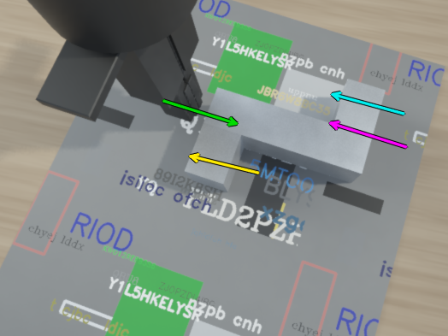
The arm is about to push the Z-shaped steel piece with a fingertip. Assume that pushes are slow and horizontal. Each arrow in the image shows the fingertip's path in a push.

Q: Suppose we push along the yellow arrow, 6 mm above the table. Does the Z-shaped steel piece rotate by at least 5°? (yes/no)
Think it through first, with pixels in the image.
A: The push goes from (257, 172) to (190, 156).
In the image, it goes mostly left.
The center of mass is at (286, 136). Projected to the push's height, it's at (285, 140).
The push's line passes below the center of mass.
Pushing left, below the center of mass, turns it clockwise.
Answer: yes
